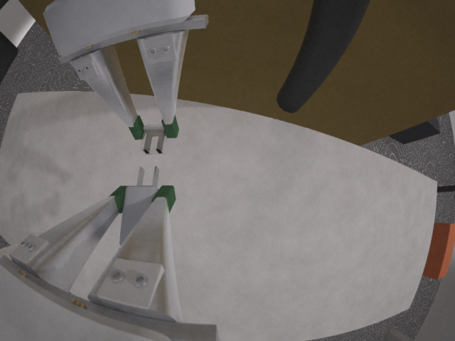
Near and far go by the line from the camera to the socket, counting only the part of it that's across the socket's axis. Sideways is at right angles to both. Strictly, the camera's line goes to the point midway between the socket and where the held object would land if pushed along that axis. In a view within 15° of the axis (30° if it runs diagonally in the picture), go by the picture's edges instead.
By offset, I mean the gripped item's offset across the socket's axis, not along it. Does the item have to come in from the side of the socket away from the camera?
No
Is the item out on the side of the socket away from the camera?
No
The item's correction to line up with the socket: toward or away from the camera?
Away
